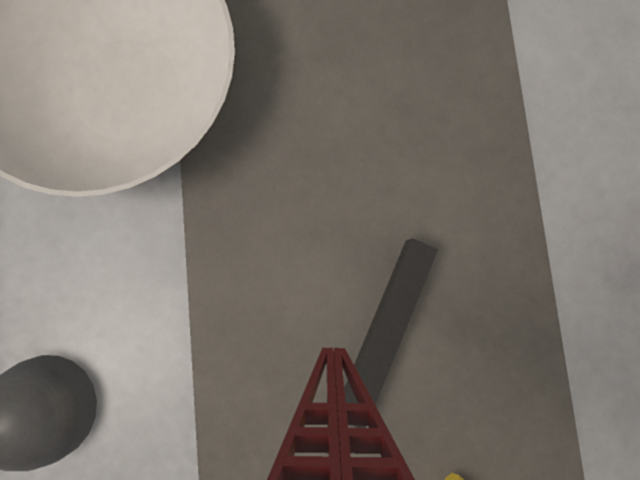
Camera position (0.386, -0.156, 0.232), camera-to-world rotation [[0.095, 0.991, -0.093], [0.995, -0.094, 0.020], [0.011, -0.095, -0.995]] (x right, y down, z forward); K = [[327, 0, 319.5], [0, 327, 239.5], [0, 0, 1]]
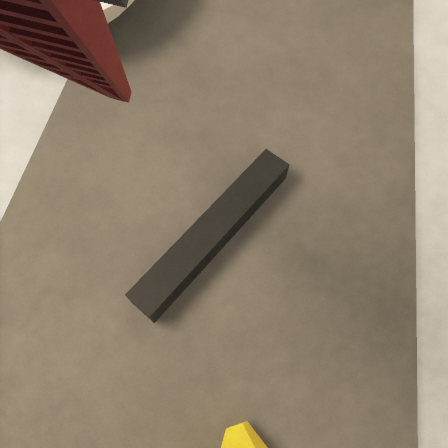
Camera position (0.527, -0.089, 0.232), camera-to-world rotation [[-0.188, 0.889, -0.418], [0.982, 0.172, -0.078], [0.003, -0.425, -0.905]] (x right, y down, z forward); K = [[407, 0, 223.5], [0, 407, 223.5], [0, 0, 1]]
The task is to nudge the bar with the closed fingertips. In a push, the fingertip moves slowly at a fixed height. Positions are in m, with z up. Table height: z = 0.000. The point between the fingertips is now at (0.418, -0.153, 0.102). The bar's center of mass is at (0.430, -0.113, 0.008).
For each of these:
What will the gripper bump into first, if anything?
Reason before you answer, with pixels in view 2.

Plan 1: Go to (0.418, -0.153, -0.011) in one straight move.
Path of the gripper's tip: (120, 94) to (159, 216)
Height above the table: 0.102 m to -0.011 m
After 0.103 m, a finger hits the table at (155, 212).
Answer: The table
